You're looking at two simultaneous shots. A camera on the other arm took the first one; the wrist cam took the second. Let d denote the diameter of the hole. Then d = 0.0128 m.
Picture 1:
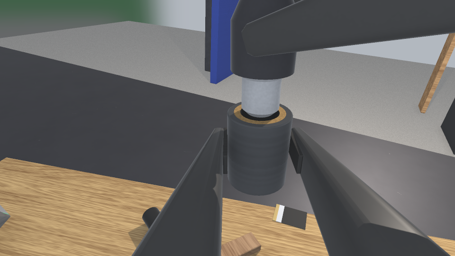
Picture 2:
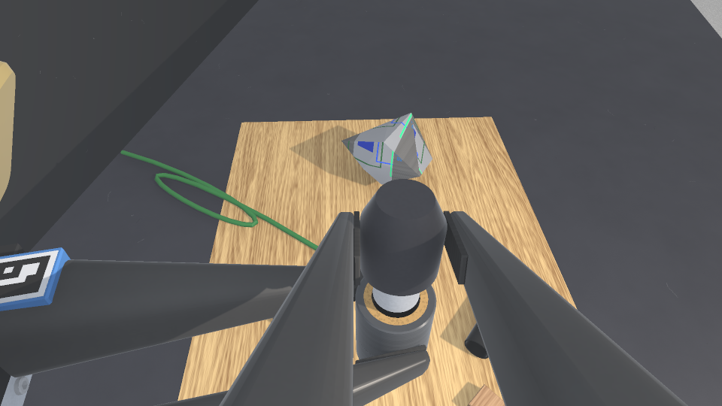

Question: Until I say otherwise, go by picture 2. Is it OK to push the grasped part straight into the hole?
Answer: Yes. It's lined up and straight, so slide it straight in.
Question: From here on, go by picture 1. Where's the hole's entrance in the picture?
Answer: (259, 112)
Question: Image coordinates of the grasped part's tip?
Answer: (259, 111)
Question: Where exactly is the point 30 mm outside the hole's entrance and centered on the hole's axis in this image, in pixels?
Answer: (265, 12)
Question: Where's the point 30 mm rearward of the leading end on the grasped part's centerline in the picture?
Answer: (265, 12)
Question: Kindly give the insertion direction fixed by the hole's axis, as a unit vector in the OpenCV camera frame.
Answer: [0.01, 0.88, 0.48]
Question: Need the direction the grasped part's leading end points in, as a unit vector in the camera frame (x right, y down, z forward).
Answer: [0.01, 0.88, 0.48]
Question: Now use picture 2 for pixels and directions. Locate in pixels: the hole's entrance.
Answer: (395, 296)
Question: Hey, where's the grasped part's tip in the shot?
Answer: (395, 296)
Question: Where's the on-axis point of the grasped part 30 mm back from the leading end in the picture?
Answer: (403, 215)
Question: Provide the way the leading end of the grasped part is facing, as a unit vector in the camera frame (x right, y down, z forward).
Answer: [0.00, 0.73, 0.69]
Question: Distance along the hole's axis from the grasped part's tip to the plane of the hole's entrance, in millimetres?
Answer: 0.2 mm
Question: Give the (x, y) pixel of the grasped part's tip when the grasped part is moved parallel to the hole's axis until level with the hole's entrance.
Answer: (395, 296)
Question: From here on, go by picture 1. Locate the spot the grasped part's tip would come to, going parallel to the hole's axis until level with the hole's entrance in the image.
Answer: (259, 112)
